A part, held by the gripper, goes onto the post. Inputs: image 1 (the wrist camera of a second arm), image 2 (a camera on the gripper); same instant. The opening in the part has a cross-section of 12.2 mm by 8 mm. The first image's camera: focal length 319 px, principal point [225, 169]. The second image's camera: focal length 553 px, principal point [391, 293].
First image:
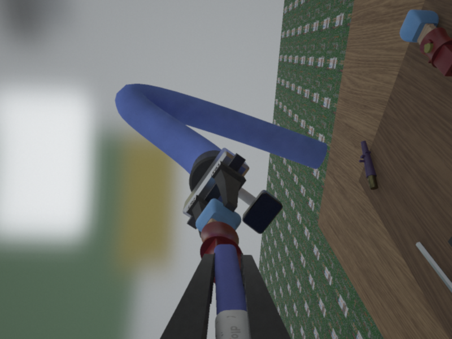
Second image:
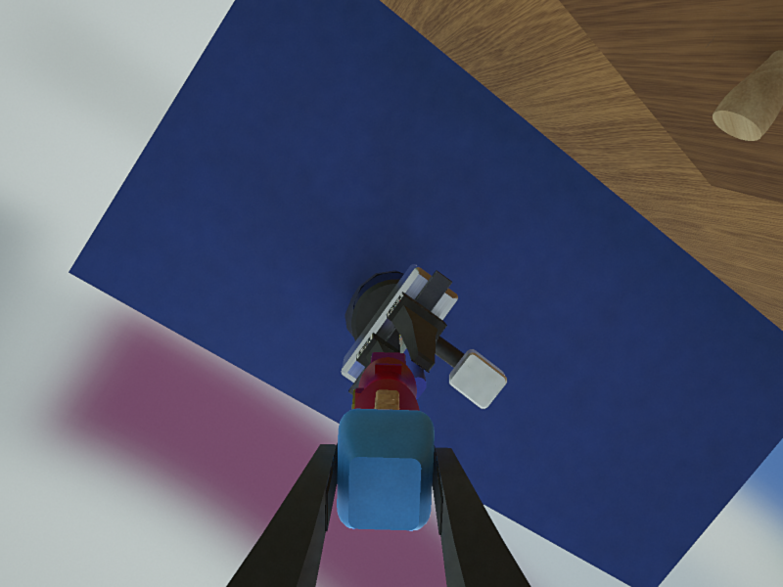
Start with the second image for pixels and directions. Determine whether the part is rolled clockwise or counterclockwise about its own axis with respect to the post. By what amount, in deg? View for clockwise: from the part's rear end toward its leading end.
34.1° counterclockwise
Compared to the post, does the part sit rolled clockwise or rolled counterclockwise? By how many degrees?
34.1° counterclockwise
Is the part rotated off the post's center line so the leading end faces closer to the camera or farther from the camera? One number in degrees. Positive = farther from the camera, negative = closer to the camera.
0.0
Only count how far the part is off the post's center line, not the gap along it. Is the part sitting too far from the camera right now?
No
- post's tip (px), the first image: [225, 250]
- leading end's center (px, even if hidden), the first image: [223, 274]
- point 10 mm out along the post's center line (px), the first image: [224, 243]
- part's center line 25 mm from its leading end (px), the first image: [221, 253]
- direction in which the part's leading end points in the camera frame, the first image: [0.05, 0.18, -0.98]
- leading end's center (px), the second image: [388, 373]
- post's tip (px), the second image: [415, 389]
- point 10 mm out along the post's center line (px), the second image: [416, 397]
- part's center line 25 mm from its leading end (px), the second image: [387, 393]
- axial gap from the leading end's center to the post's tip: 1.7 mm
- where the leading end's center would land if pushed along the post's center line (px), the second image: [388, 372]
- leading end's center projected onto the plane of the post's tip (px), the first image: [223, 275]
